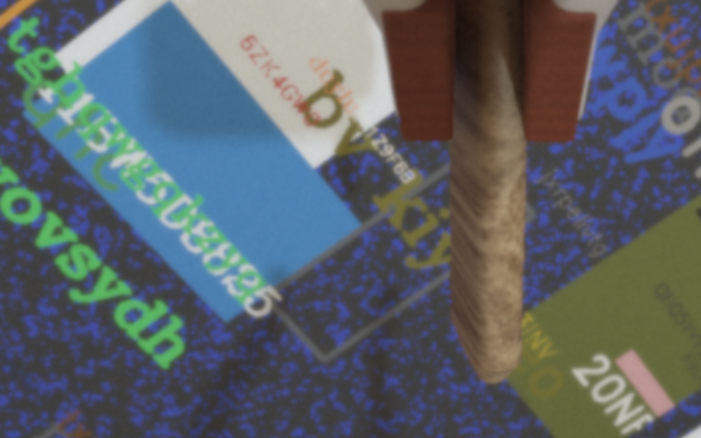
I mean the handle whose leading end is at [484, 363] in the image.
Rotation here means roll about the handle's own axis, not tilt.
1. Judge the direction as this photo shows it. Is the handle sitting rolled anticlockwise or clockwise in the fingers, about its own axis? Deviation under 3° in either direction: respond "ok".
Anticlockwise
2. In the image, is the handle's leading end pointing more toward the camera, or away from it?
Away
